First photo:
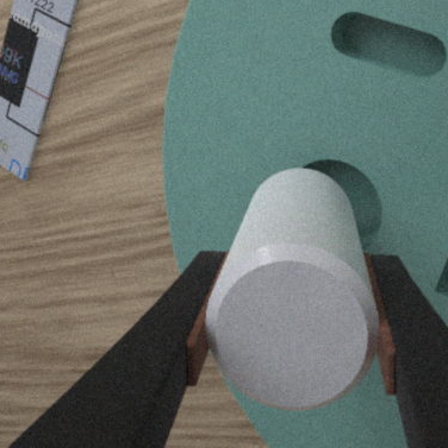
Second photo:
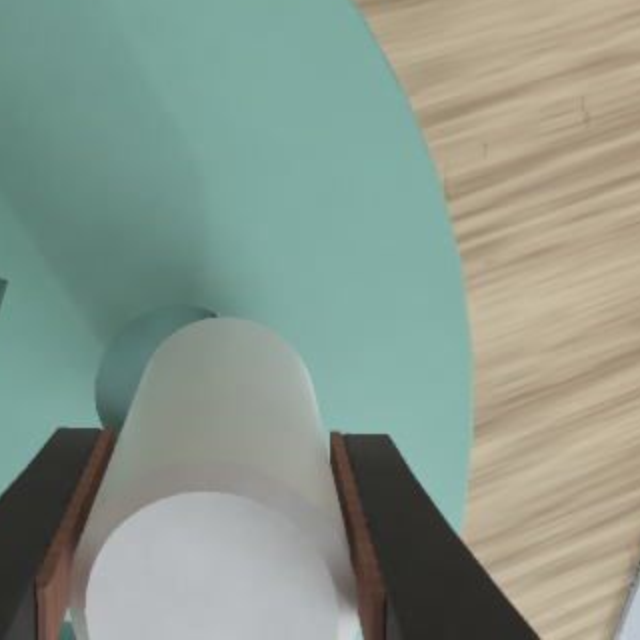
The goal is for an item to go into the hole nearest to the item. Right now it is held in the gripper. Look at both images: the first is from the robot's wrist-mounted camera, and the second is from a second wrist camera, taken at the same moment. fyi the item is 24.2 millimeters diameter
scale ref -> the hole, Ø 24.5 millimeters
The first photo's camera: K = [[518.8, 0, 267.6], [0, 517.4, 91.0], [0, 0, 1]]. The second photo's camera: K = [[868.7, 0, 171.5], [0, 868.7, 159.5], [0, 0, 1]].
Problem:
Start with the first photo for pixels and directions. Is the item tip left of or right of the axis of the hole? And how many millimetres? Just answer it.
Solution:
5.4 mm left
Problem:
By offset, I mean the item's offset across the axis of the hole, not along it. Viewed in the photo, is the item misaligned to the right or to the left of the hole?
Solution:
Left
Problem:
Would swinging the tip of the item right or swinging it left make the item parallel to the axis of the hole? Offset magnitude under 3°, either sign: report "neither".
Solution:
Right
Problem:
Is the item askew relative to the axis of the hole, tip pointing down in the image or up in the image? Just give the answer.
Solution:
Down
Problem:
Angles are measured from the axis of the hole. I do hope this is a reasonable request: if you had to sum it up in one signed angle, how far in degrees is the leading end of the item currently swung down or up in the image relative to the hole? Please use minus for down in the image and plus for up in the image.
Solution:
-2°
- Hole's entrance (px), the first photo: (331, 208)
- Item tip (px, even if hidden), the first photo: (300, 217)
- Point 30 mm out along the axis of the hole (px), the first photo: (290, 257)
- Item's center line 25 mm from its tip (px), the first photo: (297, 259)
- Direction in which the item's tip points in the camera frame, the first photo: [0.09, -0.07, 0.99]
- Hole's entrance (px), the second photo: (177, 387)
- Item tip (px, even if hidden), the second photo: (226, 398)
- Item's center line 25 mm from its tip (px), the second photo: (220, 475)
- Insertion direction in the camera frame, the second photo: [-0.20, -0.03, 0.98]
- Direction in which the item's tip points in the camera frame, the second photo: [0.09, -0.07, 0.99]
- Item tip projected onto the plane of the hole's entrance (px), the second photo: (212, 383)
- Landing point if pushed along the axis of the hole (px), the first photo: (310, 207)
